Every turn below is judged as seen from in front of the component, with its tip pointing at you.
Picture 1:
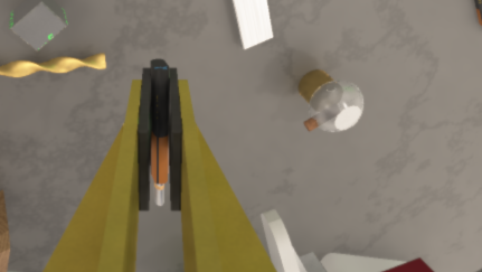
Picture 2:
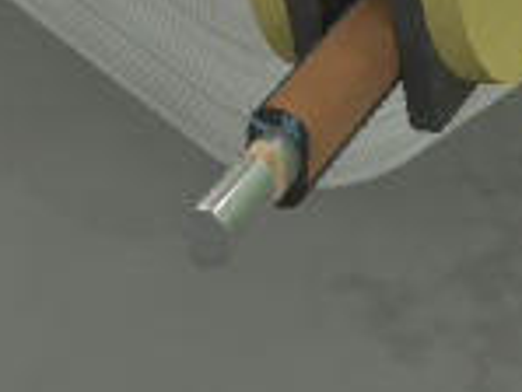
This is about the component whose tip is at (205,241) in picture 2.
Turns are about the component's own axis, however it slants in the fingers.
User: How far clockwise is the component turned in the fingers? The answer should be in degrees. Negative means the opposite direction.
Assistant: 17
